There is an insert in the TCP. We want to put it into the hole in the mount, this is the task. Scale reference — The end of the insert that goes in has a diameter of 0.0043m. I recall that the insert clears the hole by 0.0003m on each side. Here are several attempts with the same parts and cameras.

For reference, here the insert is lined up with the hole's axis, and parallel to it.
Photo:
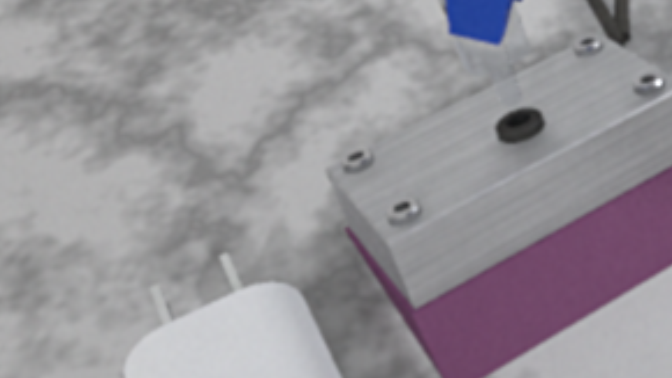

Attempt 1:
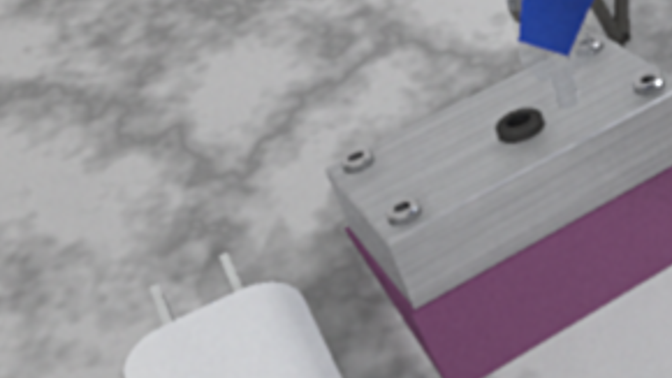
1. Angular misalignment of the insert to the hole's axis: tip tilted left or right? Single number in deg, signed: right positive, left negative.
-3

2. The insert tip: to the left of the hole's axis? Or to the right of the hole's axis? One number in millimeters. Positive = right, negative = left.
10.0

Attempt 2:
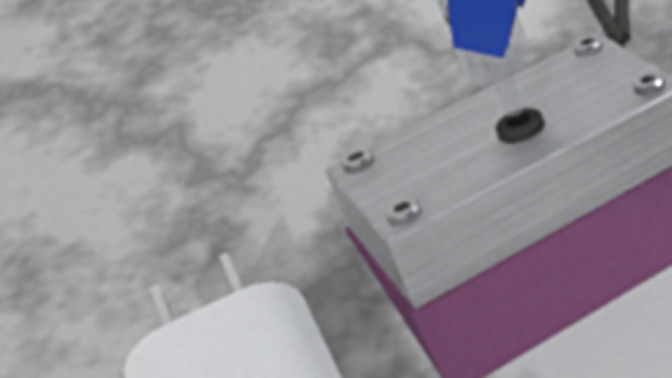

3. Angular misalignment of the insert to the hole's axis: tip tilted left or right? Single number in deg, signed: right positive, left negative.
0

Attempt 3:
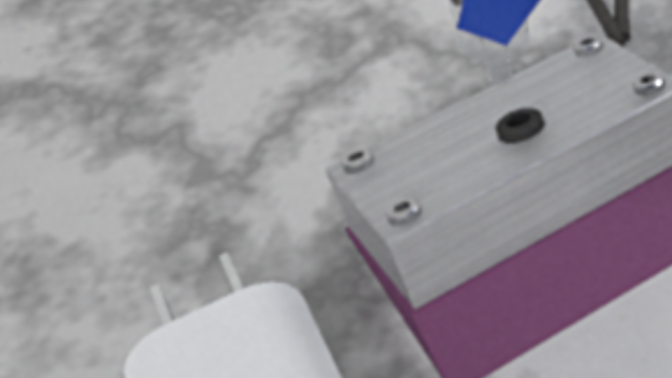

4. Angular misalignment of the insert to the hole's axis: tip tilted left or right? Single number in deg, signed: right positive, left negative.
-6

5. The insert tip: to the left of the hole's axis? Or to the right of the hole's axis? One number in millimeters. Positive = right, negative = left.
-0.6

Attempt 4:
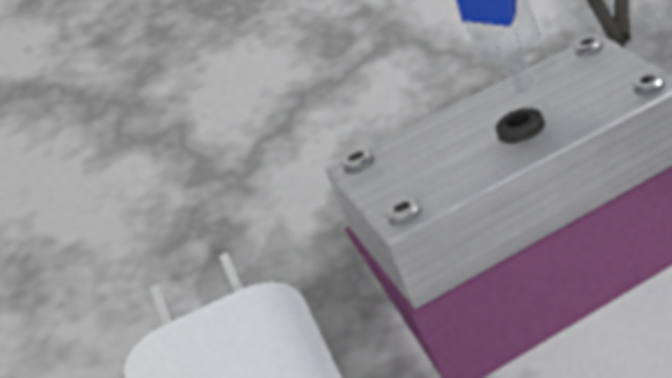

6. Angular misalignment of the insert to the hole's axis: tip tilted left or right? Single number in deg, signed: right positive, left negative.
1

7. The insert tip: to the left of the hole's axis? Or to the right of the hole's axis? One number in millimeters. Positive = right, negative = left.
3.0
